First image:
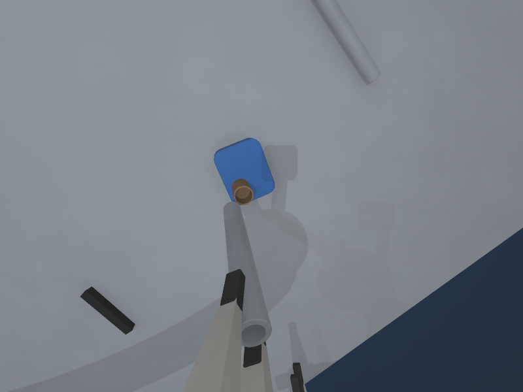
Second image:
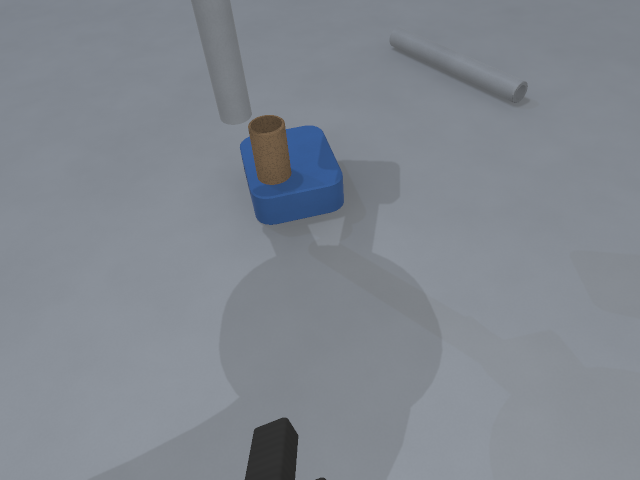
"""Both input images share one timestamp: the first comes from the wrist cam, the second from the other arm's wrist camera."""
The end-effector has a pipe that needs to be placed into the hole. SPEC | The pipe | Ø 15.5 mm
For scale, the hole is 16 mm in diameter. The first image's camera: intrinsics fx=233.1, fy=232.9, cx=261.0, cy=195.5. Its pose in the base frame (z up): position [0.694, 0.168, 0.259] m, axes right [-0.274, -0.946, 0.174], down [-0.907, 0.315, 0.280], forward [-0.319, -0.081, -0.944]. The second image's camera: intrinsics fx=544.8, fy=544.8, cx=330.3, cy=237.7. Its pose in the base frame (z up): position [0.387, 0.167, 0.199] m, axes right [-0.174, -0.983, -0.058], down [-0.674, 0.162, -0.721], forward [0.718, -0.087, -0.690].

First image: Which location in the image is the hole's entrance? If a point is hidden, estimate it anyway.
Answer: (243, 195)

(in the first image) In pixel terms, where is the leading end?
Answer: (232, 209)

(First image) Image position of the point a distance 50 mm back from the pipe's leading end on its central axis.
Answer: (237, 238)

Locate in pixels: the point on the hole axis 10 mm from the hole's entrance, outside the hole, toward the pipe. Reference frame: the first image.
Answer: (244, 198)

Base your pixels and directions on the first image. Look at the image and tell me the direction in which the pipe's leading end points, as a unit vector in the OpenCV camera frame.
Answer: [-0.19, -0.35, 0.92]

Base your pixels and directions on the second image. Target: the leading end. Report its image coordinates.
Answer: (235, 115)

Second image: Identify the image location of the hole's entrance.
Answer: (266, 124)

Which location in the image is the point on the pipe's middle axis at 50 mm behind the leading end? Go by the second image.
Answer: (213, 14)

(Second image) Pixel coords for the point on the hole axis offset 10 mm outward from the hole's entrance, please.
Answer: (263, 106)

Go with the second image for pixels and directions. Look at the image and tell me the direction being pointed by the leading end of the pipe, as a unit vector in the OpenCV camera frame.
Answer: [0.05, 0.67, 0.74]

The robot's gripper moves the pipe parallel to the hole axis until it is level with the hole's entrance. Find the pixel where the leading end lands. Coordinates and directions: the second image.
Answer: (239, 134)

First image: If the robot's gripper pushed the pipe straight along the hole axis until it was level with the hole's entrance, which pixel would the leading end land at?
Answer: (231, 205)

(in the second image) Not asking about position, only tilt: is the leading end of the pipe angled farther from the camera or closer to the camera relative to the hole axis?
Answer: Farther

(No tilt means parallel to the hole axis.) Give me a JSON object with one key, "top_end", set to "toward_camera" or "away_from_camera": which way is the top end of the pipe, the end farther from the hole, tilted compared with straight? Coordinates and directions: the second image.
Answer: {"top_end": "toward_camera"}

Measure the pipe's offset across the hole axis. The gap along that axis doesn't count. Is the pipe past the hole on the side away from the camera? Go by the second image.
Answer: No

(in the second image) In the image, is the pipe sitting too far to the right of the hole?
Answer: No

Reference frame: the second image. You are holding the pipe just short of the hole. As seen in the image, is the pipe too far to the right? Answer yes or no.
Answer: No
